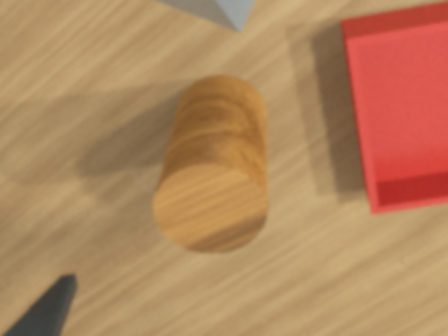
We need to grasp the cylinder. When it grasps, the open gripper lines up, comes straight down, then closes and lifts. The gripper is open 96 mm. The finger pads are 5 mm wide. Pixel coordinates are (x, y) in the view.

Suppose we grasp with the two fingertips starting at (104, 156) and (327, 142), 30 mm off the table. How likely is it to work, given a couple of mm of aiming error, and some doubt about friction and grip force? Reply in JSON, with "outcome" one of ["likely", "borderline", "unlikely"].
{"outcome": "likely"}
